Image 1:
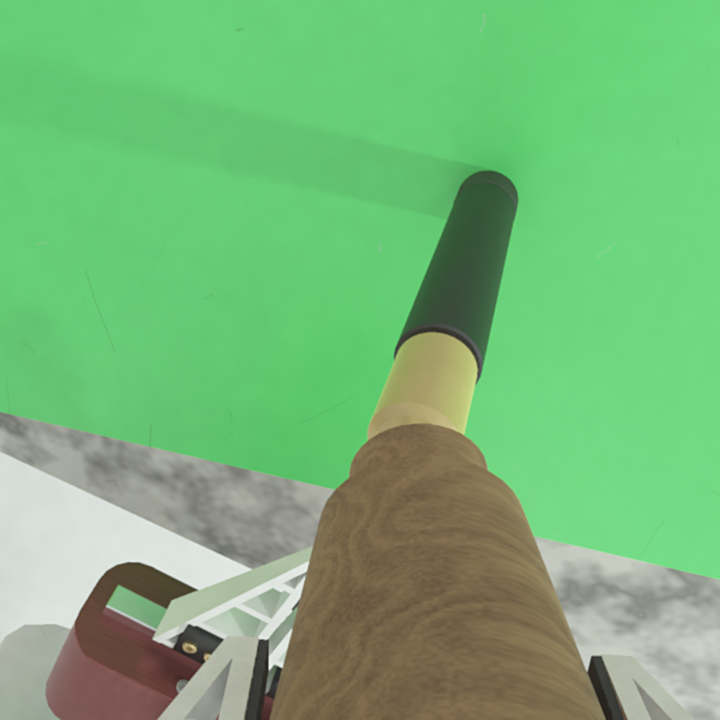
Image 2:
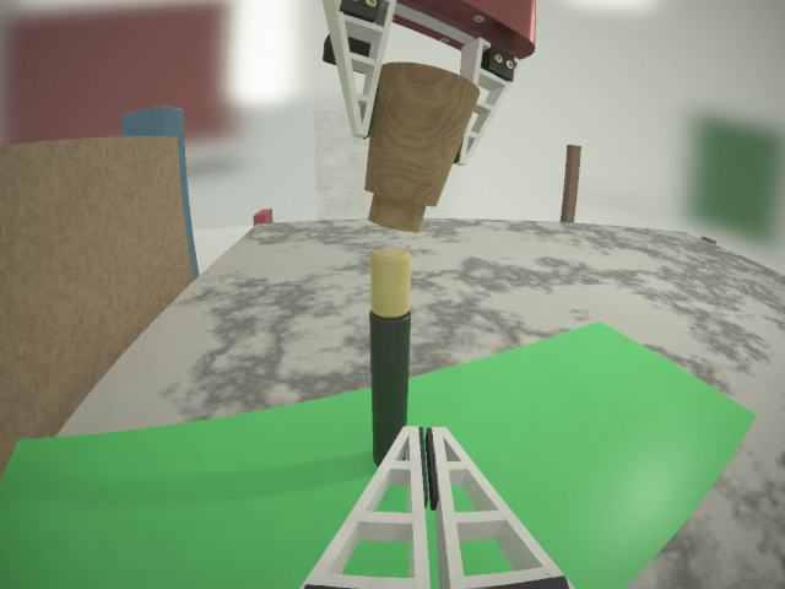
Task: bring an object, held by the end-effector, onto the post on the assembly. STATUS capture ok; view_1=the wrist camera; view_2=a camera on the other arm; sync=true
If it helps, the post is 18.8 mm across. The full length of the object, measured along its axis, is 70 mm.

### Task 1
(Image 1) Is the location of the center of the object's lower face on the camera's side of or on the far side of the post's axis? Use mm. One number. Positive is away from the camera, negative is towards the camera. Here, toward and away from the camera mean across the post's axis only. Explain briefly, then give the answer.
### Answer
Image 1: leading end at [418, 475], post at [411, 447]
Image 2: leading end at [393, 225], post at [390, 251]
Let g be the gap along the axis, d the offset away from image 1's camera, and s the offset to the right in image 1
s ≈ 2.7 mm
In image 1 it looks 4.5 mm out along the axis: 0.65 g + 0.76 d - 0.01 s = 4.5
In image 2 it looks 12.5 mm out along the axis: 0.96 g - 0.26 d + 0.08 s = 12.5
Solving: g = 11.7 mm, d = -4.0 mm
=> -4.0
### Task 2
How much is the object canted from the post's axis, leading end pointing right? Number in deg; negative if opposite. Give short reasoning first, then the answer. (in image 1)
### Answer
Leading end at [418, 475]
30 mm back along its center line: [427, 618]
If it were straight, that would be at [380, 608]
The difference has a component of 47.5 px right
At about 6.86 px/mm, that's 47.5 / 6.86 = 6.9 mm
Its rear end leans asin(6.9 / 30) = 13° that way, so its leading end points left
=> -13
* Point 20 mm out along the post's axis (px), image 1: [389, 518]
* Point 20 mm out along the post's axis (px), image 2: [390, 209]
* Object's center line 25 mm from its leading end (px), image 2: [406, 173]
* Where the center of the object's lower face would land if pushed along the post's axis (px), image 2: [393, 249]
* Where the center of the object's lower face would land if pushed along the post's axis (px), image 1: [429, 435]
